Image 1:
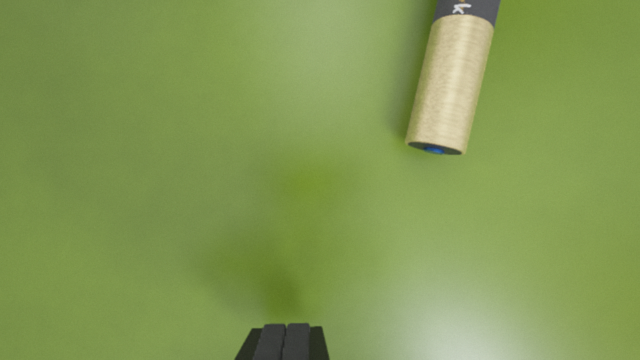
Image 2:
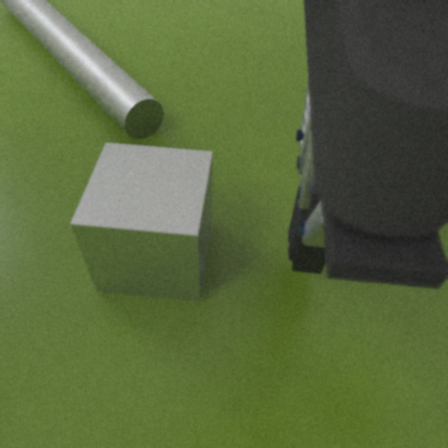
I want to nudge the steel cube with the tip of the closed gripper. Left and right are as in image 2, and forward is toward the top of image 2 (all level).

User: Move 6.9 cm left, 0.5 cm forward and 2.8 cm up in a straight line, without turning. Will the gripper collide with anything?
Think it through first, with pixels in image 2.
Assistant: Path of the gripper's tip: (306, 247) to (124, 185)
Height above the table: 1.5 cm to 4.3 cm
After 3.6 cm, a finger hits the steel cube at (205, 219).
Answer: Yes
